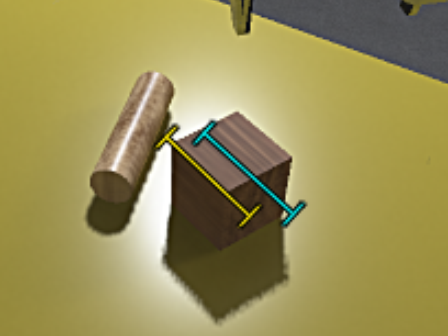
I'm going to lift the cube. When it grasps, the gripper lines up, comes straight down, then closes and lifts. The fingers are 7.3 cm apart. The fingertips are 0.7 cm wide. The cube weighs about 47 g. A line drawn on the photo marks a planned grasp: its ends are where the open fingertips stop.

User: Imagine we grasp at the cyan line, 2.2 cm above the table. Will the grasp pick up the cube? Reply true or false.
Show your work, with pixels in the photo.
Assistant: Open fingertips: [204, 133] and [293, 214]
Way in: clear.
The fingers overlap it by 2.0 cm from their tips.
Width at the pads: 4.2 cm
Once gripped, the pads press on it head-on.
Weight: about 47 g
Center of mass: [228, 180], 1.1 cm horizontally from the middle of where it's gripped
The pads can hold that.
Answer: true
